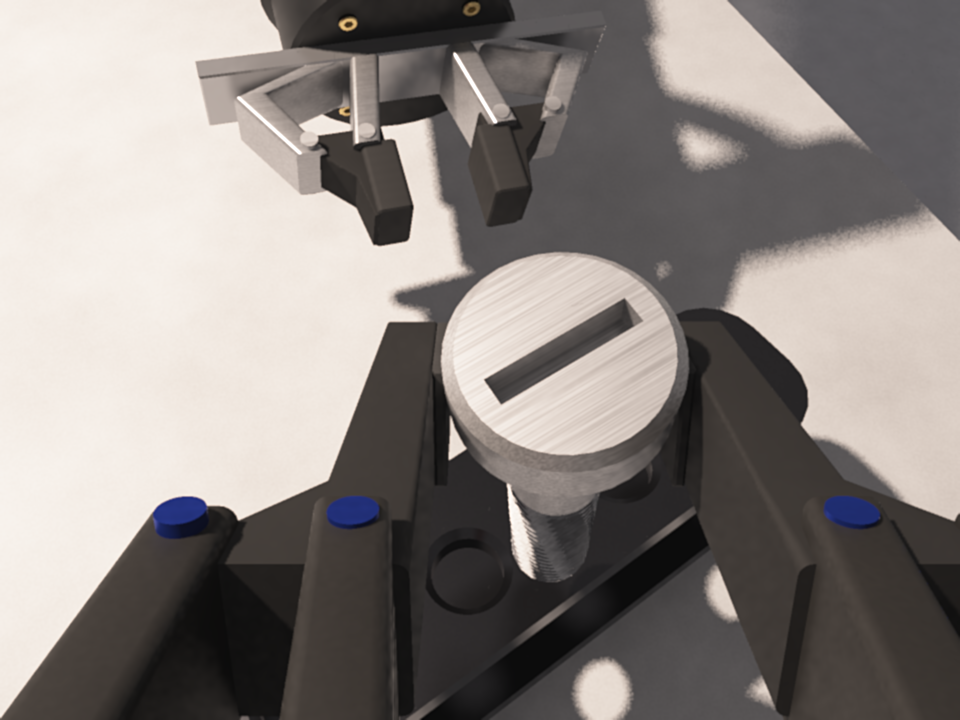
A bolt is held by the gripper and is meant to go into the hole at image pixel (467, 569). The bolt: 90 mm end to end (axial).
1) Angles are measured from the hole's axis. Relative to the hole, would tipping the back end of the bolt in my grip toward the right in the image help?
Yes

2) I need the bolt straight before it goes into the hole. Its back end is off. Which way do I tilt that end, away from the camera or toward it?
Away from the camera.

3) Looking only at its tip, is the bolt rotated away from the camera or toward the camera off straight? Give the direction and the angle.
Away from the camera, 6°

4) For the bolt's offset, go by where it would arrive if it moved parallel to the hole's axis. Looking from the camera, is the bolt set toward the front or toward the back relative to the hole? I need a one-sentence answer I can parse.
It is set toward the front.

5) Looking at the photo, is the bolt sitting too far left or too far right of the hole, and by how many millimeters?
Too far right, 18 mm

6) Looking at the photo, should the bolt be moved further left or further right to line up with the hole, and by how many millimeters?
Further left, 18 mm
